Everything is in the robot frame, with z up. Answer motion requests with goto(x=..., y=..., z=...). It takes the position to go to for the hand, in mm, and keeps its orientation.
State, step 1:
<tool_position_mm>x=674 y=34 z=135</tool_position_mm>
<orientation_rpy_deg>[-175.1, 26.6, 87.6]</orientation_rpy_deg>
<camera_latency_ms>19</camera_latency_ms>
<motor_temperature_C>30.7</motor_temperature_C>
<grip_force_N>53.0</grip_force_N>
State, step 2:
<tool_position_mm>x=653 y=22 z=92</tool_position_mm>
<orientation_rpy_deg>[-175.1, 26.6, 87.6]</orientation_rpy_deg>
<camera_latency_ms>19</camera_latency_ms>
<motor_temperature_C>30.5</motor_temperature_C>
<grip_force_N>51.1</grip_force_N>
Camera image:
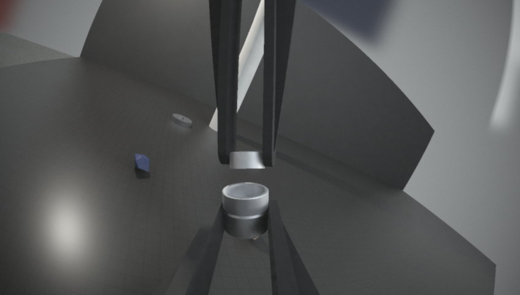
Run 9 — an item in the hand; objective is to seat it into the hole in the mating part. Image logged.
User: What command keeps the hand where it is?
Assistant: goto(x=653, y=22, z=92)
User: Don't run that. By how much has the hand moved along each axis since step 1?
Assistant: x=-21 y=-12 z=-43
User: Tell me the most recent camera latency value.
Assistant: 19 ms
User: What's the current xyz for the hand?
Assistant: x=653 y=22 z=92
